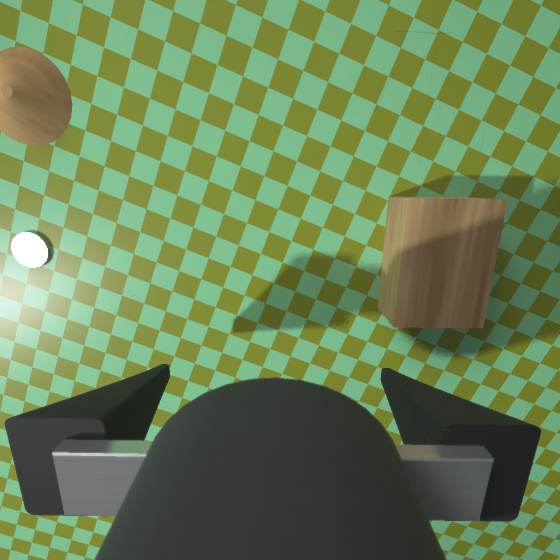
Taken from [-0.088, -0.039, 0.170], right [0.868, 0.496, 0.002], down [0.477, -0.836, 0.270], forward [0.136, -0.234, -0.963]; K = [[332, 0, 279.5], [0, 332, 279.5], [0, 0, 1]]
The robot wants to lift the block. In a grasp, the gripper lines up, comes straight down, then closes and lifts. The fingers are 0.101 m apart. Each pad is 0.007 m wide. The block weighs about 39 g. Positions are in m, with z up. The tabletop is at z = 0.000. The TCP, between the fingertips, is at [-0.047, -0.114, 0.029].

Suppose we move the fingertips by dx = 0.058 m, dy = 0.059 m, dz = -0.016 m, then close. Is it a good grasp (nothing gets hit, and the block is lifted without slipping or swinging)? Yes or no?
Yes

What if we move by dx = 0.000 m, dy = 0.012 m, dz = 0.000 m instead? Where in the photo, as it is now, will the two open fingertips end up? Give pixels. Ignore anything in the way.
[180, 351] and [395, 355]

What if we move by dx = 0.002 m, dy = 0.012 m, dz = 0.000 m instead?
[183, 351] and [398, 355]

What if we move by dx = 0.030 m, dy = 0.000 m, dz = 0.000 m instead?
[225, 397] and [431, 400]

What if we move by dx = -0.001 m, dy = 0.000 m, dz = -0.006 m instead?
[171, 363] and [375, 366]
